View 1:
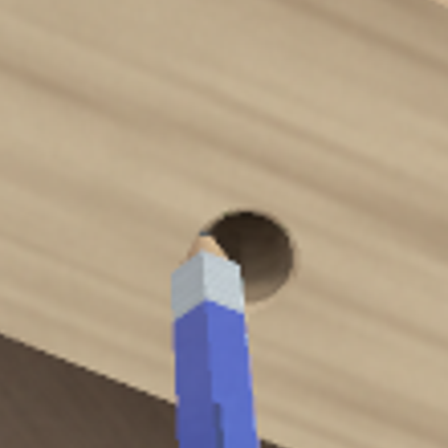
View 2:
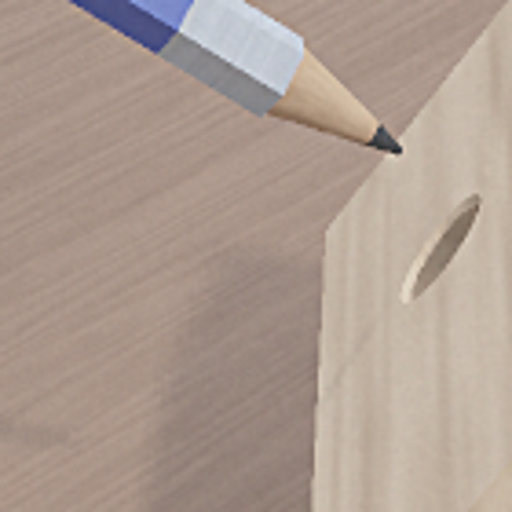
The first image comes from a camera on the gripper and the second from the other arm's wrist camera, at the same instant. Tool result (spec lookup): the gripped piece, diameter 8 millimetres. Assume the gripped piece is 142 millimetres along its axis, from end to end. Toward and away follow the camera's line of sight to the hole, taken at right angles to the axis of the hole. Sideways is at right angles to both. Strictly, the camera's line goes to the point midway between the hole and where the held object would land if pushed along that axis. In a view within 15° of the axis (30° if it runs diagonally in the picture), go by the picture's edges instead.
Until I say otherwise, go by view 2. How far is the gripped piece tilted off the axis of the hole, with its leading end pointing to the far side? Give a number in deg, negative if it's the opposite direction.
+4
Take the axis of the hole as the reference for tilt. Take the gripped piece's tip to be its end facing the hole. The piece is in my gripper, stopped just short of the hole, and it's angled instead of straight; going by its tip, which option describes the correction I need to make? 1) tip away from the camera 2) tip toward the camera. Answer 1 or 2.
2
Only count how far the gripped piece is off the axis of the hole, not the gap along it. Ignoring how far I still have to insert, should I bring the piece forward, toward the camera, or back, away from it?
I should bring it forward.
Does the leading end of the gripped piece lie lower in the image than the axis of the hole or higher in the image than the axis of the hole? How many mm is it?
higher, 4.9 mm
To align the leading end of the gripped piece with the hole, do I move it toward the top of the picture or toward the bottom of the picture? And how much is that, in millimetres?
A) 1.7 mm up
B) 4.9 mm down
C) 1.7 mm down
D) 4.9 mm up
B
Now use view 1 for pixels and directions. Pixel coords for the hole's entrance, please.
x=246, y=260
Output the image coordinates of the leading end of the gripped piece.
x=203, y=233
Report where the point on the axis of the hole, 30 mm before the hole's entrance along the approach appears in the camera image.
x=242, y=368
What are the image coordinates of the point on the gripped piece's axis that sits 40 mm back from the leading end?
x=216, y=416
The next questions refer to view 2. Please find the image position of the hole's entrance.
x=440, y=248
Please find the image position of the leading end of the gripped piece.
x=400, y=151
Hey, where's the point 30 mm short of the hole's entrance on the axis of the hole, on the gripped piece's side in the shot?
x=168, y=53
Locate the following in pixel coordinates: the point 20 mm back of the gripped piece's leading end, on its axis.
x=215, y=37
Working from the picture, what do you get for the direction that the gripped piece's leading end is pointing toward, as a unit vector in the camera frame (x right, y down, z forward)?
[0.84, 0.43, 0.32]
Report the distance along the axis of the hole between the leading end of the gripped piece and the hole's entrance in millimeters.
7.0 mm
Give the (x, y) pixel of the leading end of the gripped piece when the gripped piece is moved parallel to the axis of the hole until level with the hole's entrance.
x=461, y=196
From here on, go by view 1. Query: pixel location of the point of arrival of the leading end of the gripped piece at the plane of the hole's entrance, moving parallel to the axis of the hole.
x=205, y=210
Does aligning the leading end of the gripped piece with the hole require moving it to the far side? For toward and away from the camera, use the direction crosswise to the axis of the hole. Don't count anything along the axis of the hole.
yes
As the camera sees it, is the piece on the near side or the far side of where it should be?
the near side
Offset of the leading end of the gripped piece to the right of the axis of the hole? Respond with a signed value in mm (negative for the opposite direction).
-4.7
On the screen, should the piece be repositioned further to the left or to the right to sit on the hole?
It should be repositioned further to the right.
